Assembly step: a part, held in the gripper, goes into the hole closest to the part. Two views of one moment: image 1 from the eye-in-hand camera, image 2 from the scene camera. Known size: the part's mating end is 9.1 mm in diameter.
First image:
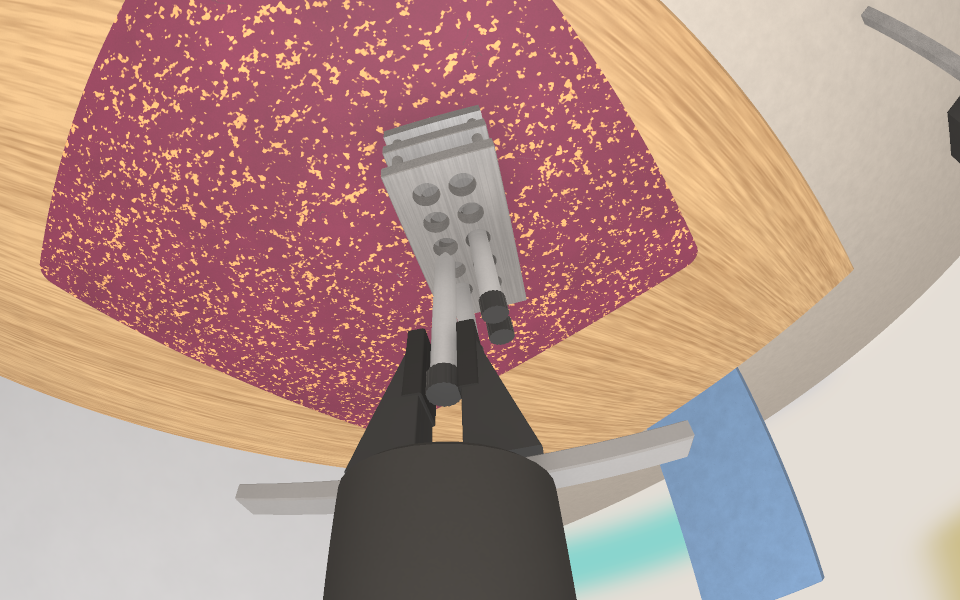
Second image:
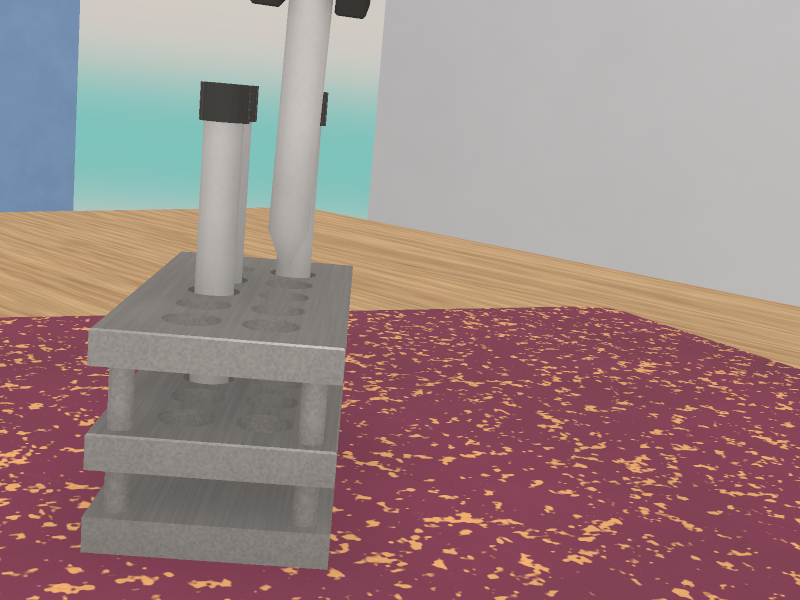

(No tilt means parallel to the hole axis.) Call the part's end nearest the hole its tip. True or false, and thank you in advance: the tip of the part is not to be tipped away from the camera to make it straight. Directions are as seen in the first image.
True
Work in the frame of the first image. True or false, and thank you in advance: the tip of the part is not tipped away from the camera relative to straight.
False
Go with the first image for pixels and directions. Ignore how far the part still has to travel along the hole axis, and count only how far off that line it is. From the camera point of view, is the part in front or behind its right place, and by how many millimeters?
In front, 3.1 mm
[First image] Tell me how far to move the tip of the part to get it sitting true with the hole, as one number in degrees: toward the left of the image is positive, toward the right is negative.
4°
